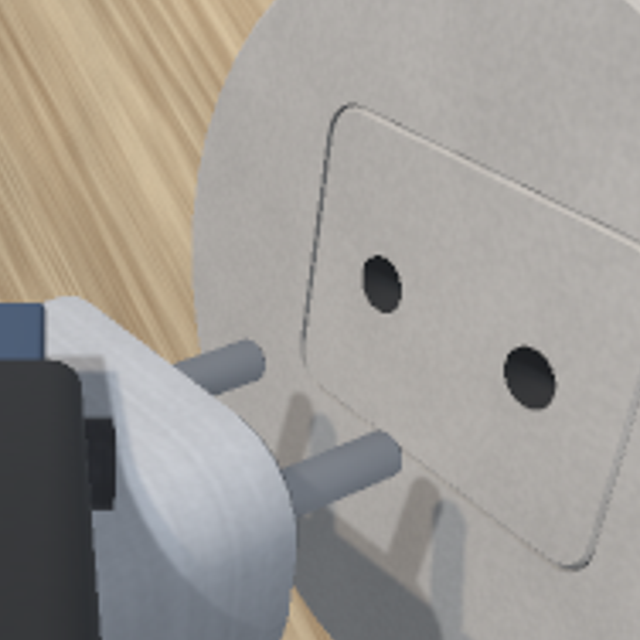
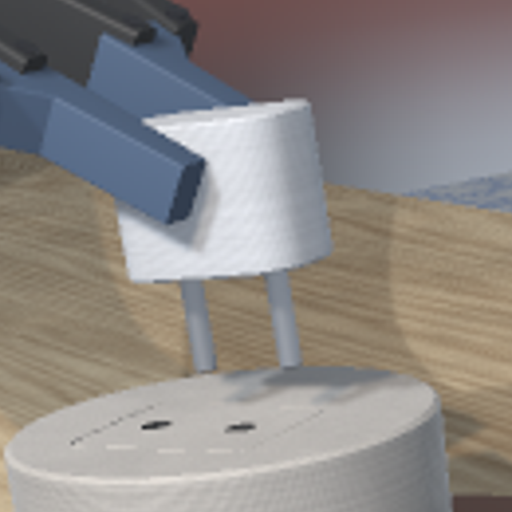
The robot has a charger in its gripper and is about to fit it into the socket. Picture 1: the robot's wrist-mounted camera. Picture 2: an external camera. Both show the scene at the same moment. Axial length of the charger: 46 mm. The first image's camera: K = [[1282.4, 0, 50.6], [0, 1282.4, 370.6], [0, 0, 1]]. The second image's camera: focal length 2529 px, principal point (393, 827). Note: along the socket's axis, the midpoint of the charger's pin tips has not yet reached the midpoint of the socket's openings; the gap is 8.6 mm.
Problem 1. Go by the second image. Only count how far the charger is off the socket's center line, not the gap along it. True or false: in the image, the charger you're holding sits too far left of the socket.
False
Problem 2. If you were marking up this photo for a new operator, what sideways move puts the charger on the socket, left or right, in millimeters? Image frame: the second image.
Left, 11 mm
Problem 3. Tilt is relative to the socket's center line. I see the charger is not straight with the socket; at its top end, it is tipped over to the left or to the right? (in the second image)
It is tipped to the left.
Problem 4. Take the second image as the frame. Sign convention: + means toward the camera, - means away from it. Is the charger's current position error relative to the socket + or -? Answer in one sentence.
The error is -.
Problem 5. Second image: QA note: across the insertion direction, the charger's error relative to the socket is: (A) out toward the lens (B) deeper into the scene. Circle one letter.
B
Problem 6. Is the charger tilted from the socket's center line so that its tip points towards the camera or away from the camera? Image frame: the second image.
Towards
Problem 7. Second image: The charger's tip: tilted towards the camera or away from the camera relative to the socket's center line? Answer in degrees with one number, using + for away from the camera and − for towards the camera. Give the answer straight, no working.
-2
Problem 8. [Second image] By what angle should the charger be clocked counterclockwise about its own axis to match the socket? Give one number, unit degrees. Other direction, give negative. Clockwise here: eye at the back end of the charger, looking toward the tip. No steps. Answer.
0
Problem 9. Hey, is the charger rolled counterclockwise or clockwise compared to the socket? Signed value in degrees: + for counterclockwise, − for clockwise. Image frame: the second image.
0
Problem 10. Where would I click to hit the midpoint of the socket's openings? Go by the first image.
(450, 328)
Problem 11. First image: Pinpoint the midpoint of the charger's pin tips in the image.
(318, 402)
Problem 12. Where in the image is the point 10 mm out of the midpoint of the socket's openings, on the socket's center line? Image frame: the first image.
(365, 355)
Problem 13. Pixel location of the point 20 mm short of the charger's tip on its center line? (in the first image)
(147, 468)
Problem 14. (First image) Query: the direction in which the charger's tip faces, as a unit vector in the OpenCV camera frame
[0.85, -0.28, 0.44]
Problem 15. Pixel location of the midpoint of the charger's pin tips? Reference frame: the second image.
(248, 369)
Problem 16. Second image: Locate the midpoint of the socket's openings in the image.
(198, 426)
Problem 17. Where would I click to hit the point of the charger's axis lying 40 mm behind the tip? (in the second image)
(211, 150)
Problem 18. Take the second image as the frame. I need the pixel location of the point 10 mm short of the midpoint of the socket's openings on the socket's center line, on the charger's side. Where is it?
(190, 373)
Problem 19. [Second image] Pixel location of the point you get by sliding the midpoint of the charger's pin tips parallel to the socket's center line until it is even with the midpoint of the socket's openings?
(254, 414)
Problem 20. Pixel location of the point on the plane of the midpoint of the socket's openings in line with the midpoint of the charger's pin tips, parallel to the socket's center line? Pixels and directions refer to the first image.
(387, 379)
